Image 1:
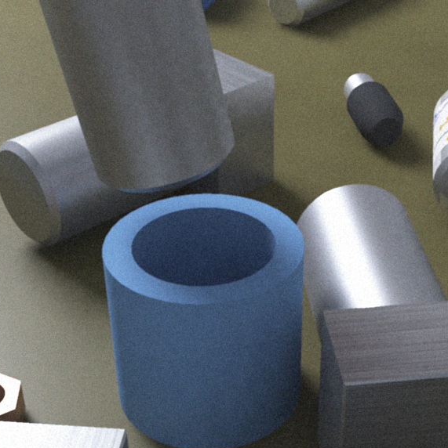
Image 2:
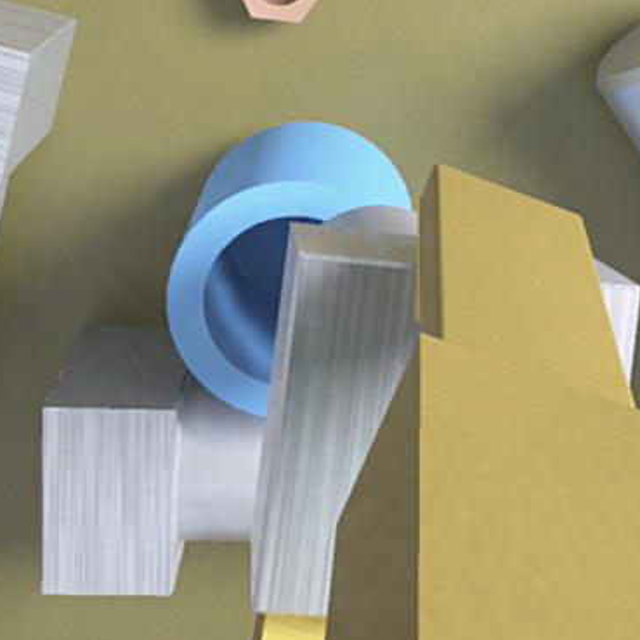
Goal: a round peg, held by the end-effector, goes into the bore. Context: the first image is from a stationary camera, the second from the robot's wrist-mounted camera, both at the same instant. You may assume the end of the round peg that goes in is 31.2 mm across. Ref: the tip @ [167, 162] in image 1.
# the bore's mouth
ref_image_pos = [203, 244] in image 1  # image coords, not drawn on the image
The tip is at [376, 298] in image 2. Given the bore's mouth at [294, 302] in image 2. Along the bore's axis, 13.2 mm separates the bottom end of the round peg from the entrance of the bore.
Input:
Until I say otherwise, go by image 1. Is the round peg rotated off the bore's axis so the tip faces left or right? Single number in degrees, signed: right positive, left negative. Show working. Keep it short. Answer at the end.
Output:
Tip at [167, 162]
30 mm back along its center line: [130, 31]
If it were straight, that would be at [158, 31]
The difference has a component of 29.2 px left
At about 4.96 px/mm, that's 29.2 / 4.96 = 5.9 mm
Its rear end leans asin(5.9 / 30) = 11° that way, so its tip points right
Final answer: +11
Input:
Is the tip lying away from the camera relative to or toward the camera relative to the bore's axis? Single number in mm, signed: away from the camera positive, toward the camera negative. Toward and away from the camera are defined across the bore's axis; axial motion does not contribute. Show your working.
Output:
Image 1: tip at [167, 162], bore at [203, 244]
Image 2: tip at [376, 298], bore at [294, 302]
Let g be the gap along the axis, d the offset away from image 1's camera, and s the offset to the right in image 1
s ≈ -6.9 mm
In image 1 it looks 18.4 mm out along the axis: 0.84 g + 0.55 d + 0.01 s = 18.4
In image 2 it looks 13.0 mm across the axis (right is positive): 1.0 d + 0.06 s = 13.0
Solving: g = 13.2 mm, d = 13.4 mm
Final answer: +13.4
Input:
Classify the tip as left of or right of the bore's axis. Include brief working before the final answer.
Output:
Tip at [167, 162], bore at [203, 244]
Gap along the axis ≈ 13.2 mm
Pushed straight in, it lands at [171, 213]
Its miss has a component of 31.0 px left
Scale that way ≈ 4.5 px/mm
Offset = 31.0 / 4.5 = 6.9 mm
Final answer: Left
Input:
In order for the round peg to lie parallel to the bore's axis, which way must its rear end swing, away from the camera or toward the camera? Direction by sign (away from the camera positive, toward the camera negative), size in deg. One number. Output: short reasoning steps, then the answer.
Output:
If it were straight, the round peg would be seen about 62° from end-on
It's seen about 67° from end-on
Its rear end leans 67 - 62 = 5° away from the camera, so its tip points toward the camera
Final answer: -5
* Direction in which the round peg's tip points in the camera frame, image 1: [0.19, 0.82, 0.54]
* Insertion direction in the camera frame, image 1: [-0.01, 0.81, 0.59]
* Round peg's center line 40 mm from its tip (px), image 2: [405, 355]
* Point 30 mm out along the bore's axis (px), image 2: [283, 378]
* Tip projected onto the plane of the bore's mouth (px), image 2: [375, 269]
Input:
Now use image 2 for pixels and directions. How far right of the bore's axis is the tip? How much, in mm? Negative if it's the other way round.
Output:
+13.6
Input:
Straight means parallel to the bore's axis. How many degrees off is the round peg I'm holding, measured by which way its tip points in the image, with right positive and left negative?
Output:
-4°
